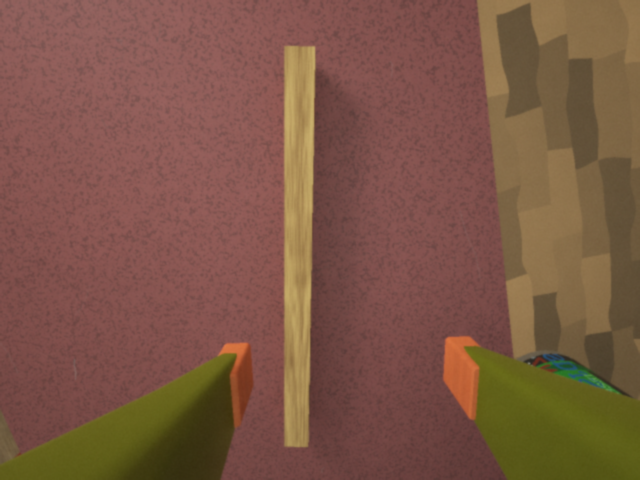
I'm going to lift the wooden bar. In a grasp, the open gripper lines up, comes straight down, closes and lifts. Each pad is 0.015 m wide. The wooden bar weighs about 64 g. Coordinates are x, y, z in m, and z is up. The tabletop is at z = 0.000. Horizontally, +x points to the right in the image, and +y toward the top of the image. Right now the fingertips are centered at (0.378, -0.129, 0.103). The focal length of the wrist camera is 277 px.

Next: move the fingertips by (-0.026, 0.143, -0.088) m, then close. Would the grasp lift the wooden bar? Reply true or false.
true

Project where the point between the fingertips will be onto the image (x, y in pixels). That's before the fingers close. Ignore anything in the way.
(292, 56)

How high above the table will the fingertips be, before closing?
0.015 m

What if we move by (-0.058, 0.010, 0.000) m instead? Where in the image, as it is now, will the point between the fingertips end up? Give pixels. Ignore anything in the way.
(189, 338)

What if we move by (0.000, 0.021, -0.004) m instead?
(348, 303)

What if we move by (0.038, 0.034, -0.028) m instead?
(426, 254)

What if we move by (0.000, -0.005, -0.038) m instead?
(339, 326)

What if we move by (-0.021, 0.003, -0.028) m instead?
(296, 320)

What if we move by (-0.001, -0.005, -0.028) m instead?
(339, 336)

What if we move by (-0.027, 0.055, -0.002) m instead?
(271, 212)
